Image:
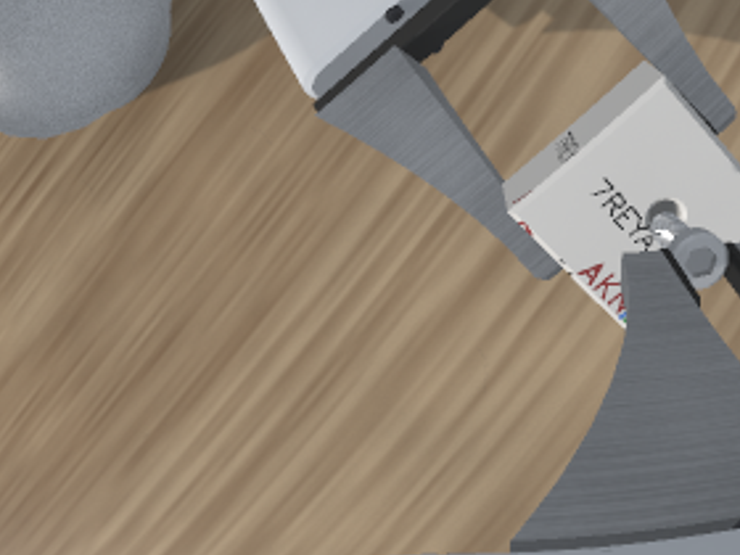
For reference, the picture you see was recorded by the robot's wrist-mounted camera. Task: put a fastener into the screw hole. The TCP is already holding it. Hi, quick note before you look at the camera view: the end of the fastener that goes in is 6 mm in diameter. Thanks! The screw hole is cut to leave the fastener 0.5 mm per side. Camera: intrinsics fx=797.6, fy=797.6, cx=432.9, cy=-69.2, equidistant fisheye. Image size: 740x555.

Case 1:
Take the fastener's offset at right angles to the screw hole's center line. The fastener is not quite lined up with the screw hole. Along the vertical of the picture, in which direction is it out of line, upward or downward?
Upward
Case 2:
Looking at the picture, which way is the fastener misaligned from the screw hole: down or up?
Up
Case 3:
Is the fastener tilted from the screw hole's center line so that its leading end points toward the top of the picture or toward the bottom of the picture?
down
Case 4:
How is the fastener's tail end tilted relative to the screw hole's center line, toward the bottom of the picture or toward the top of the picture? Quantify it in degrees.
up, 10°
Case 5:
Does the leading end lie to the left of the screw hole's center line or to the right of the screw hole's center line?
left
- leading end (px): (664, 226)
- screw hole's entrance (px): (666, 217)
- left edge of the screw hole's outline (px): (649, 218)
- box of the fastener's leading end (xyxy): [649, 212, 679, 241]
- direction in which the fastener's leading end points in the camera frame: [0.08, 0.16, 0.98]
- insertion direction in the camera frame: [0.02, -0.01, 1.00]
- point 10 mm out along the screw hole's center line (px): (679, 235)
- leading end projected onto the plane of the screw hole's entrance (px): (652, 208)
